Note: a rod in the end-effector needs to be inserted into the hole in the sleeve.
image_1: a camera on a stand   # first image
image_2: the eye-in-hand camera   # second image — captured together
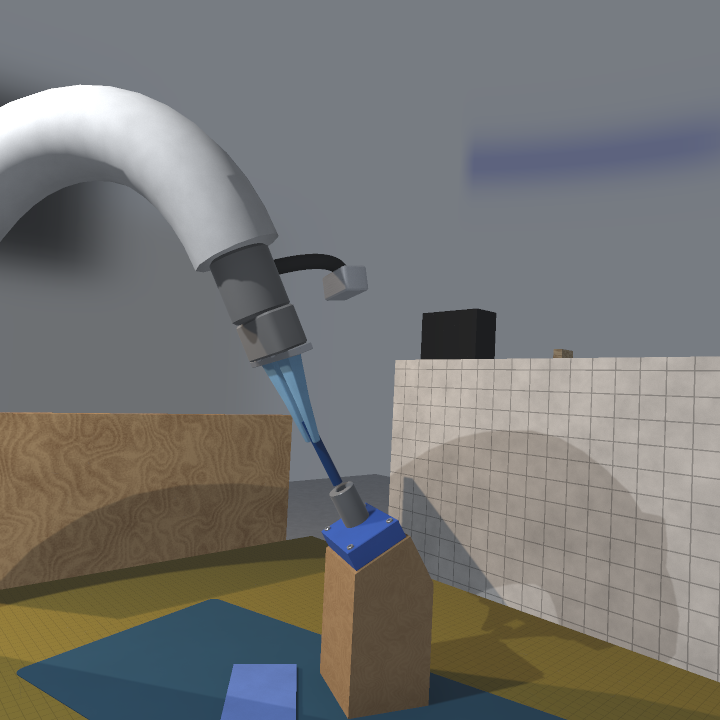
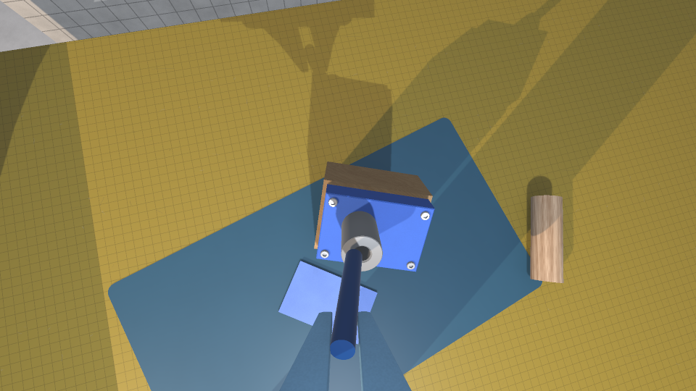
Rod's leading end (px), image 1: [337, 483]
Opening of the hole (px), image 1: [341, 488]
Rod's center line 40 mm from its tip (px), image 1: [318, 444]
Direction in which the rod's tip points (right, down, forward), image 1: [0.44, 0.89, 0.04]
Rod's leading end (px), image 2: [353, 256]
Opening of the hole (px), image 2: [361, 254]
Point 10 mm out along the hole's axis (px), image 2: [363, 264]
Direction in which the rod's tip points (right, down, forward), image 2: [0.08, -0.33, 0.94]
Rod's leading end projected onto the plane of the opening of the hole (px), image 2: [353, 252]
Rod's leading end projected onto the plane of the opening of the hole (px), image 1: [339, 487]

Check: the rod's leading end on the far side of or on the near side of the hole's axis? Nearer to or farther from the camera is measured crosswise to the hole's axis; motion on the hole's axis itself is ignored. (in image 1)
Far side

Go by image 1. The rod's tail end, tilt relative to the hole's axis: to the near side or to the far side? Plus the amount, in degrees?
Far side, 6 degrees

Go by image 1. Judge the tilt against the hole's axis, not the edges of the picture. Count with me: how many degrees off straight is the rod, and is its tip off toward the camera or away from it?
6 degrees, toward the camera.

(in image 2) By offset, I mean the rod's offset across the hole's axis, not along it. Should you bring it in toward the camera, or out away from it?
Out away from it

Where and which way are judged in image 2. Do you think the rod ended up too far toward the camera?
Yes
